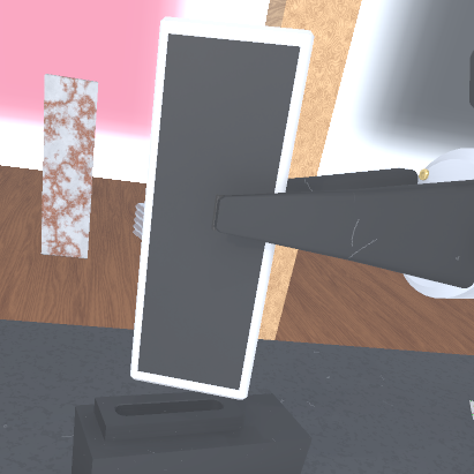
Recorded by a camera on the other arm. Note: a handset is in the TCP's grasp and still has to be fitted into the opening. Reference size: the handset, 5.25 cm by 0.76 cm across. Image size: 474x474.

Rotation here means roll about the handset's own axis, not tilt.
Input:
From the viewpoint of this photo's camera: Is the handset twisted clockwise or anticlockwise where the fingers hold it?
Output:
clockwise
